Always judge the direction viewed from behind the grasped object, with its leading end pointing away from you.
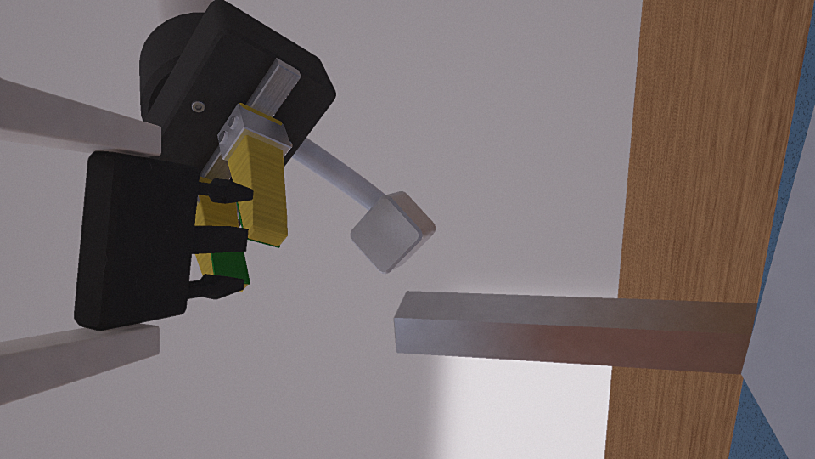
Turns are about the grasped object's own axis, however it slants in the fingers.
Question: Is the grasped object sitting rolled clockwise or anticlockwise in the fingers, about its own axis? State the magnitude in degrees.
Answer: 6.3° clockwise
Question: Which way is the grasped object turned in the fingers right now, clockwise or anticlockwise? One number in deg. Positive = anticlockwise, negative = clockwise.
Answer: -6.3
